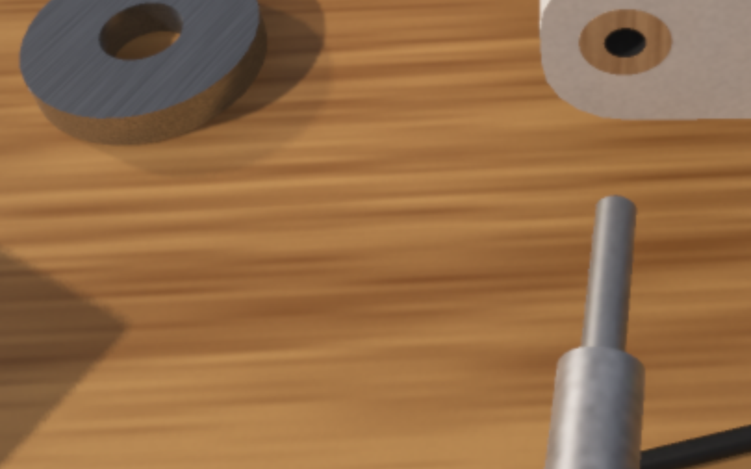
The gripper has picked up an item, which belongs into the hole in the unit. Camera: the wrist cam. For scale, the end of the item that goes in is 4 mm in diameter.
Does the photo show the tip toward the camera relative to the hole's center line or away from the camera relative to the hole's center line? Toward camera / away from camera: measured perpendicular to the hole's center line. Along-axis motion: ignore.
Away

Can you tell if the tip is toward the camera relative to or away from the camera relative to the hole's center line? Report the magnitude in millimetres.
9 mm away

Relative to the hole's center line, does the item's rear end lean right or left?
Left

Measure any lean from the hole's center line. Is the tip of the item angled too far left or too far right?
Too far right

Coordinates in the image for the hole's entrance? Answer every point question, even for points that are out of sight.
[625, 42]

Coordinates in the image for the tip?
[616, 203]

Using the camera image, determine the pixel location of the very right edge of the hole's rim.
[646, 42]

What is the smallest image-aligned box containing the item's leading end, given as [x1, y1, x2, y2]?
[602, 195, 630, 212]

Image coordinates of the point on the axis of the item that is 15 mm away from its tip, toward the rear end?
[604, 339]

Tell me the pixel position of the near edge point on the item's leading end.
[616, 195]

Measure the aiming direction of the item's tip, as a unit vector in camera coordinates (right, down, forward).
[0.10, -0.73, 0.68]

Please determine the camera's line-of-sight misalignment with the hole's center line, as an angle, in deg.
45

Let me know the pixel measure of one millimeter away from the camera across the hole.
7.0

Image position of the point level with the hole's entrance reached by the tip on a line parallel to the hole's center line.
[614, 102]

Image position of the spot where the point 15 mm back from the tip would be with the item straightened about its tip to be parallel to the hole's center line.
[620, 340]
